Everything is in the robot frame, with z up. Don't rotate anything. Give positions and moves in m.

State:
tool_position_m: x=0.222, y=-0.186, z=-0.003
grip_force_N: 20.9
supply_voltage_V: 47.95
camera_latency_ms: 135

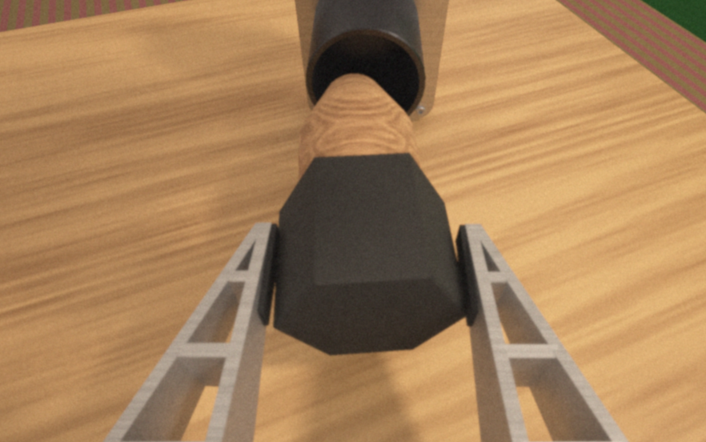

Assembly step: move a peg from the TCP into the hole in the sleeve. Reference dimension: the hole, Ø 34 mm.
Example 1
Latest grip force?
20.9 N

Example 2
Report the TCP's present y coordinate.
-0.186
